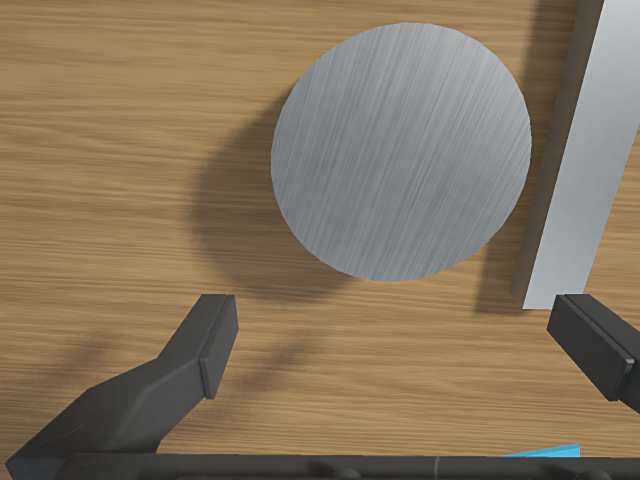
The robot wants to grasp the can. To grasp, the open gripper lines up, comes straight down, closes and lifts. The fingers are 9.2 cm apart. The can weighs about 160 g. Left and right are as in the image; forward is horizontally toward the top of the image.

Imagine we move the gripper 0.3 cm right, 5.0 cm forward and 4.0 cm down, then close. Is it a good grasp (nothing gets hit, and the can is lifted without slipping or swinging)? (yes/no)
yes
